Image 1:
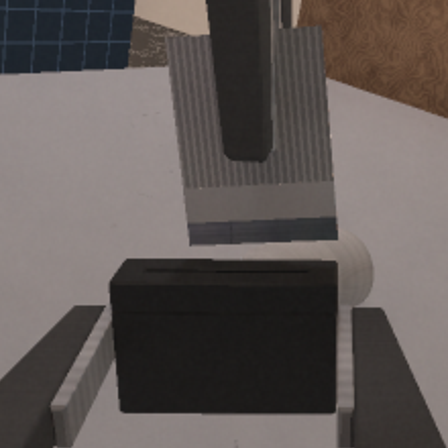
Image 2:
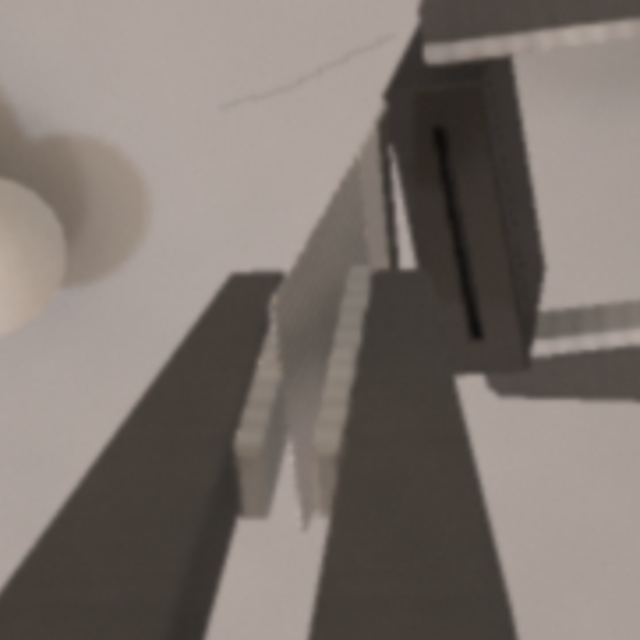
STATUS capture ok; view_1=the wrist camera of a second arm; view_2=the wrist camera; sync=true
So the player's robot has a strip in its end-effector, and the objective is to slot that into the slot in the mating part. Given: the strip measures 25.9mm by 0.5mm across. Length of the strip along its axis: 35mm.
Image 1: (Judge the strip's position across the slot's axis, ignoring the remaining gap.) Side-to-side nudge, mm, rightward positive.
-6.1 mm
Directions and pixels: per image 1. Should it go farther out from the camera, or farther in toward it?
Farther in toward the camera, 5.1 mm.
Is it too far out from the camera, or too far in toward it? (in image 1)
Too far out from the camera, 5.1 mm.
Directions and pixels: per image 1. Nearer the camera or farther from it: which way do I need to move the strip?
Nearer the camera.
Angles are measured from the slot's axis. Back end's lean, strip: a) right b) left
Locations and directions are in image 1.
b
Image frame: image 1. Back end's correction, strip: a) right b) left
a
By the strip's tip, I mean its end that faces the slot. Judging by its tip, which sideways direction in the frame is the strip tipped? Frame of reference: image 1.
Right
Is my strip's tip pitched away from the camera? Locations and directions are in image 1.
No.
